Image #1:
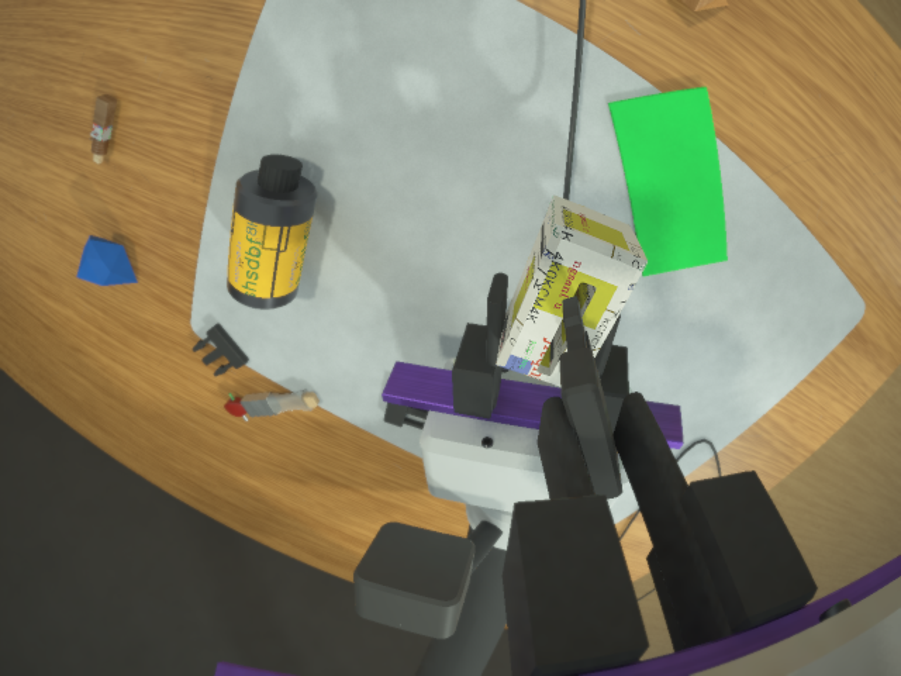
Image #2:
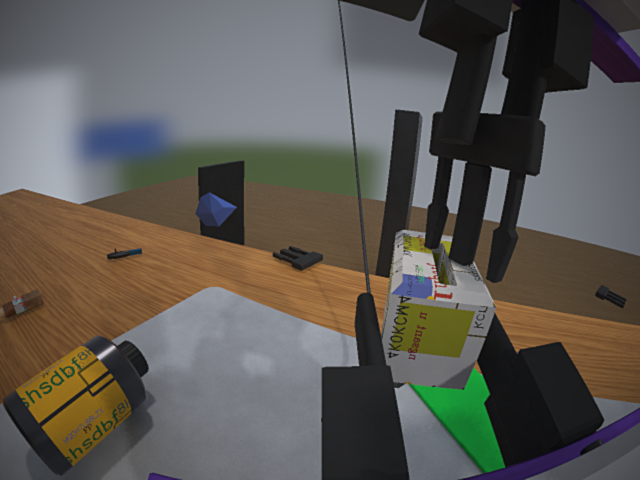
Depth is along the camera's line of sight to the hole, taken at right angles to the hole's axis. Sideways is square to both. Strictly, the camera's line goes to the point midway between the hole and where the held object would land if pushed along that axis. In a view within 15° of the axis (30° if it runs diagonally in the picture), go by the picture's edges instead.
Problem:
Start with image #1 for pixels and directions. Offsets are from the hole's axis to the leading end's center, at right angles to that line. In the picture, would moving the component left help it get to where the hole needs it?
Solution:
Yes
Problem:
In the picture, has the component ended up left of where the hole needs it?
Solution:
No
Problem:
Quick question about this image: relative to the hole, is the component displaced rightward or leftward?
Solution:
It's displaced rightward.
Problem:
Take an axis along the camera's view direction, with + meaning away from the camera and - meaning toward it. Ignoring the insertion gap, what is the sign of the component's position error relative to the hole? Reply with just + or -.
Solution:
+
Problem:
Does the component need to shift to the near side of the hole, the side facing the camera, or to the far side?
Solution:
near
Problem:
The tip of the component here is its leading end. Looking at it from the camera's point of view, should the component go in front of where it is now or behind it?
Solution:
front
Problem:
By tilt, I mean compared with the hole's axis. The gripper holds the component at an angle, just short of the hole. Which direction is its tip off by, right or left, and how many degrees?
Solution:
Left, 2 degrees
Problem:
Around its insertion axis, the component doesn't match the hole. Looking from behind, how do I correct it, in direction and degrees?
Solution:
Clockwise by 39°
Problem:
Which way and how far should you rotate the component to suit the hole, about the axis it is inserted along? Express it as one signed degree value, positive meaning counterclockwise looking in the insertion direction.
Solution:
-39°
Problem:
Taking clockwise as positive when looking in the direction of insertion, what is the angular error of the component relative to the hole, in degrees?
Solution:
-39°
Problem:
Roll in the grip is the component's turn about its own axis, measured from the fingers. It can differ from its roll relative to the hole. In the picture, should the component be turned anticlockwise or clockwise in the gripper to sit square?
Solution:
clockwise
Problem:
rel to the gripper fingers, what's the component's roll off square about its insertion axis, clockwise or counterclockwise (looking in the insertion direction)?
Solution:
counterclockwise
